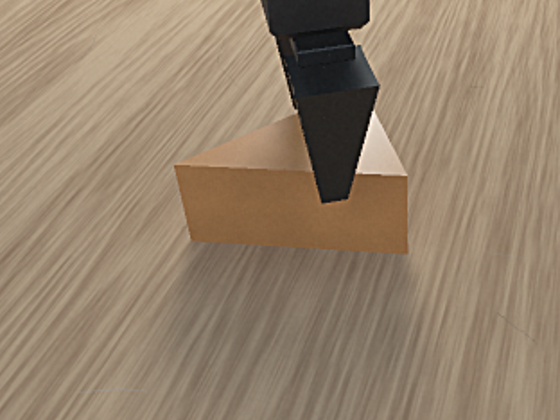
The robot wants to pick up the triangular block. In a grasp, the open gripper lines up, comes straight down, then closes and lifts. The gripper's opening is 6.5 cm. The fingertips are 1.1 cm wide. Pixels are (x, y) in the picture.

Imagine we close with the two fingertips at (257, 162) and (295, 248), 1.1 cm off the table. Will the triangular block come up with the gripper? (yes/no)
yes
